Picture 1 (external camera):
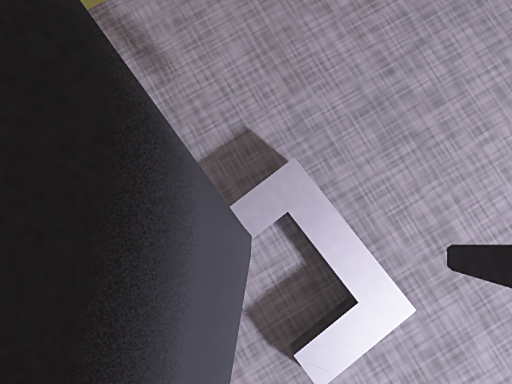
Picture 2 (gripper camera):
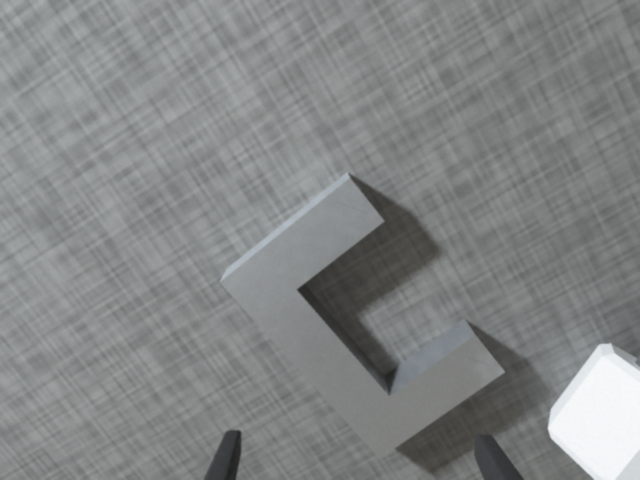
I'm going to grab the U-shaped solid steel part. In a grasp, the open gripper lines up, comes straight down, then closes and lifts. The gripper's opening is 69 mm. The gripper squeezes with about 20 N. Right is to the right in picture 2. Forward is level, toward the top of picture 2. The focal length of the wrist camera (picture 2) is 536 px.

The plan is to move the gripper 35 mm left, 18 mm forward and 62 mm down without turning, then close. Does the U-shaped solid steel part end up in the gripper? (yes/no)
no

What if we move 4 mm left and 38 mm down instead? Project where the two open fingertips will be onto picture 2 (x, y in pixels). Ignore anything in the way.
(244, 376) and (433, 379)

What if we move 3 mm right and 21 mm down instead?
(260, 402) and (467, 406)
